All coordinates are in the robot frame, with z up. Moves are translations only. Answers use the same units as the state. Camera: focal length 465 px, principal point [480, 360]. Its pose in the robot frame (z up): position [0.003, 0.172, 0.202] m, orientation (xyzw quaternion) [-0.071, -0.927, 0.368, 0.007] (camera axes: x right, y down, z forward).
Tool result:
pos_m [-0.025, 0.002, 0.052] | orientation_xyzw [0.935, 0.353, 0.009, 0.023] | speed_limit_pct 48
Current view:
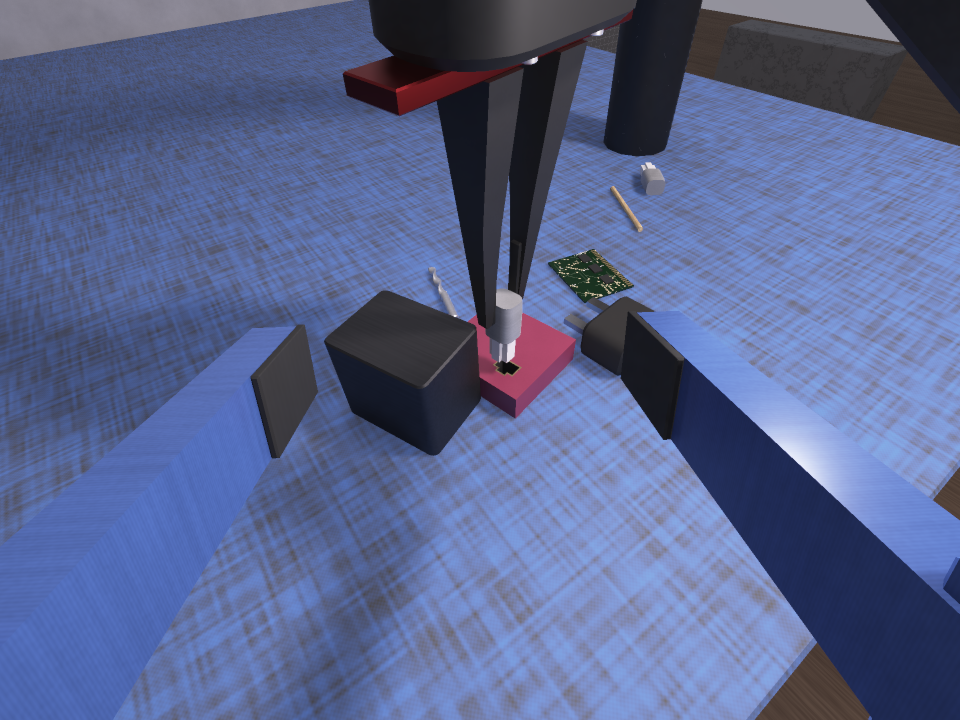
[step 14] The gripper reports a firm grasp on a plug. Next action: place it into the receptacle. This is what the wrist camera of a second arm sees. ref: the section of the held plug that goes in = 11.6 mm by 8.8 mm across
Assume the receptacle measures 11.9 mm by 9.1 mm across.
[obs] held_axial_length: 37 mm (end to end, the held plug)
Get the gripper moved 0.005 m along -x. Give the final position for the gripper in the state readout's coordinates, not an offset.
[-0.030, 0.002, 0.052]
